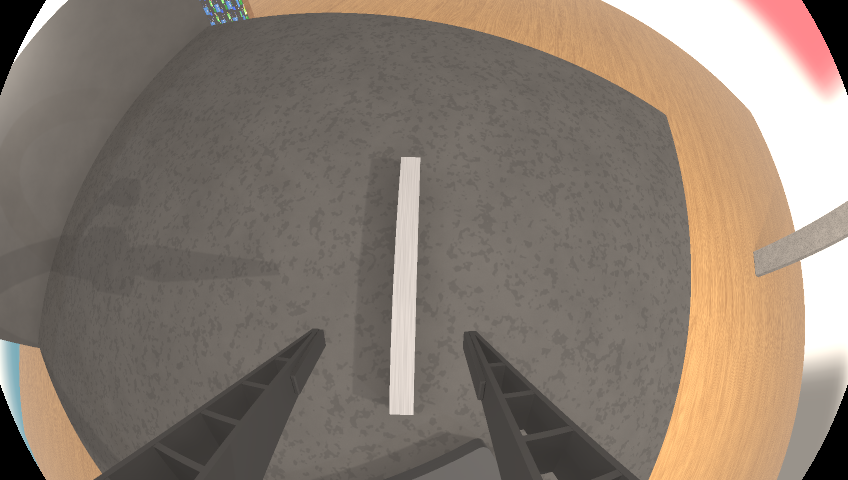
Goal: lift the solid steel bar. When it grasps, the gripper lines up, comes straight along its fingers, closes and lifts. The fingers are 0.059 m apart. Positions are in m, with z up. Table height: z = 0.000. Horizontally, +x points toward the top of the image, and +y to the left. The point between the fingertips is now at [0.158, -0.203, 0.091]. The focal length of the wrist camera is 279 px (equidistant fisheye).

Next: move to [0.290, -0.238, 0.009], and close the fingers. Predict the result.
A finger hits the solid steel bar on the way in.
